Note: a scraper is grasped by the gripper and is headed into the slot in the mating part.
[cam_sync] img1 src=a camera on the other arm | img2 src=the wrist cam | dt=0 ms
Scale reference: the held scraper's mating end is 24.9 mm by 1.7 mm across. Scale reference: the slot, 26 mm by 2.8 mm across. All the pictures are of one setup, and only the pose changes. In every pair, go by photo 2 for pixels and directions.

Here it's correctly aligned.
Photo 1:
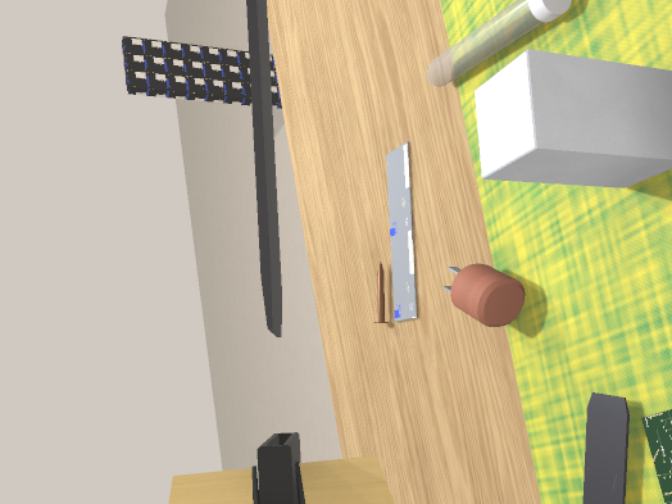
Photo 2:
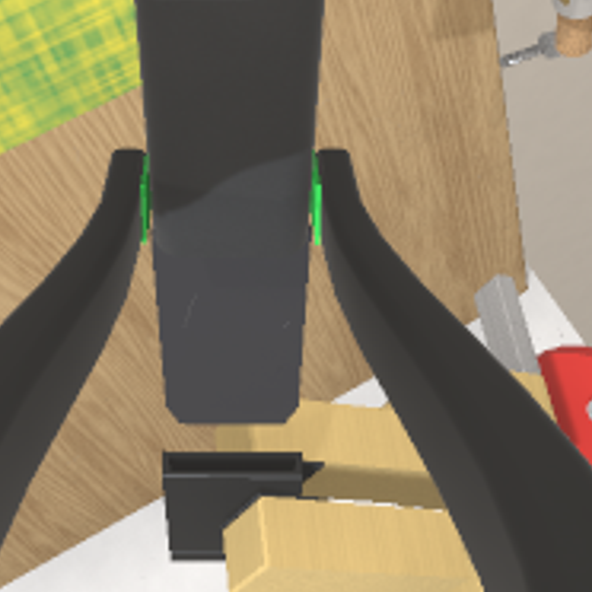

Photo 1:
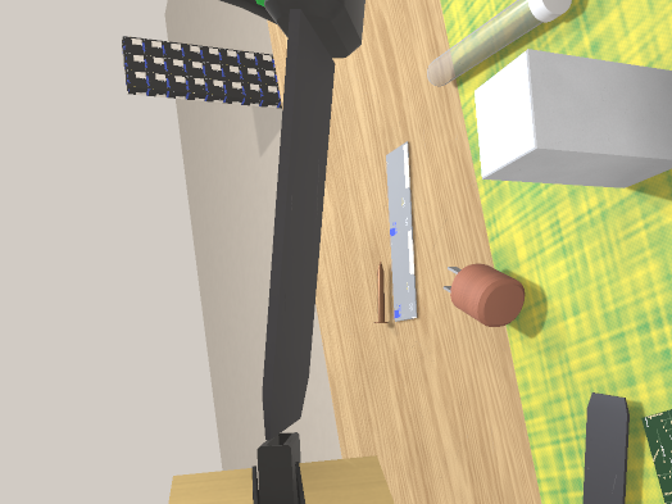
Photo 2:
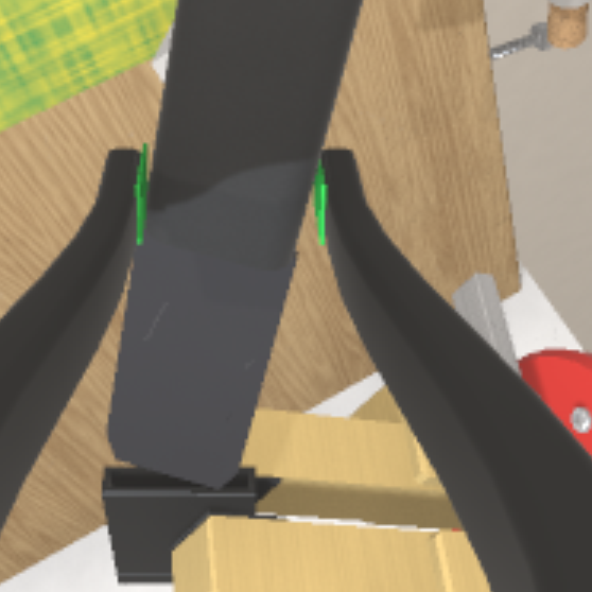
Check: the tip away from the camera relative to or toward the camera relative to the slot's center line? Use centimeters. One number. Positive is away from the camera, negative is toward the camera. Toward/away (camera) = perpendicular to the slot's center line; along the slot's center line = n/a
0.09

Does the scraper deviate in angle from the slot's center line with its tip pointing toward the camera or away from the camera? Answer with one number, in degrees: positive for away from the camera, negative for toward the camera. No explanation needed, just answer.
-7

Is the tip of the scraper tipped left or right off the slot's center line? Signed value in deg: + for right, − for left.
-10

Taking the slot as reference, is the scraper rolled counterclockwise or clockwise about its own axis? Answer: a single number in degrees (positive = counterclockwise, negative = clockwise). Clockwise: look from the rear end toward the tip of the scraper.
-12

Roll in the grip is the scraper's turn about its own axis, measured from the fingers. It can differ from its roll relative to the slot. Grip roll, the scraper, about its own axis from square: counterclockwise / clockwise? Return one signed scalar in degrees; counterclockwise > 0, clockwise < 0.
-11

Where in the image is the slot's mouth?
[179, 479]
